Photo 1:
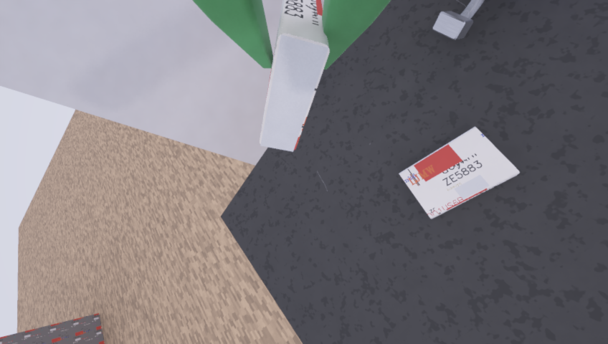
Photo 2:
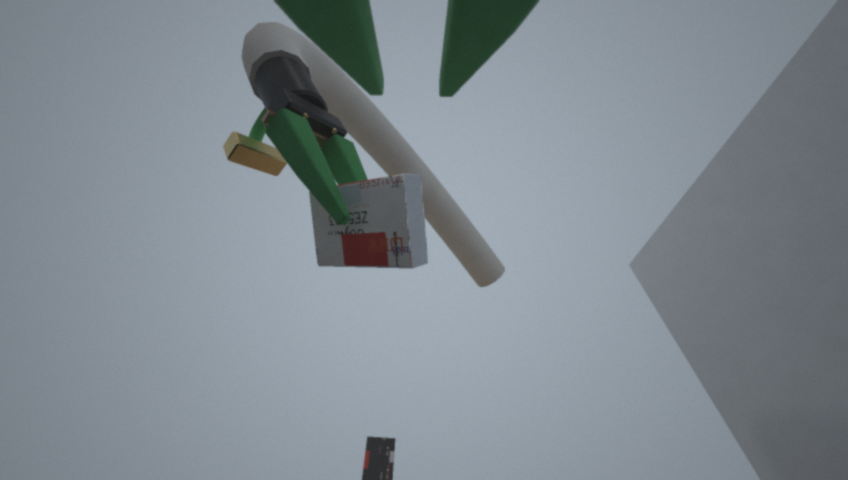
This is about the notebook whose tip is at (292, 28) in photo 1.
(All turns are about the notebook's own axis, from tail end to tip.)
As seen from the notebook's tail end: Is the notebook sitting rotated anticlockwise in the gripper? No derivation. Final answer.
no

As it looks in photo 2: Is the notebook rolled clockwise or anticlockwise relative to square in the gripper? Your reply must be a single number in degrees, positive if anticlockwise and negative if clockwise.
14

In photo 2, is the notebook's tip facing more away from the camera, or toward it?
toward

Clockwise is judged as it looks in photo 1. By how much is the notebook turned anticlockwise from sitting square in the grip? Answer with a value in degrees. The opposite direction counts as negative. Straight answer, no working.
-14

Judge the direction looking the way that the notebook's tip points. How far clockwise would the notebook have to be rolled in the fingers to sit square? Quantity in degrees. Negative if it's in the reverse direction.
-14
